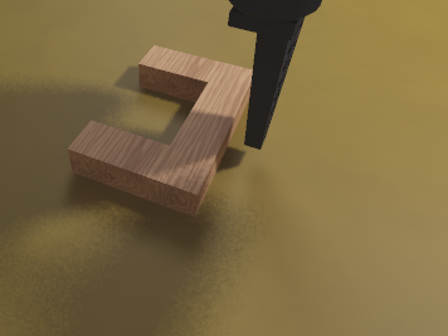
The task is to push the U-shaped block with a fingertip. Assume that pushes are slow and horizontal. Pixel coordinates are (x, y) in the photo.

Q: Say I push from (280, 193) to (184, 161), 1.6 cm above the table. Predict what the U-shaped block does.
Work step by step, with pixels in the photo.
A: In the photo, it goes mostly left.
The center of mass is at (182, 121). Projected to the push's height, it's at (182, 114).
The push's line passes below the center of mass.
Pushing left, below the center of mass, turns it clockwise.
Answer: It slides, and turns clockwise by about 15° (seen from above).
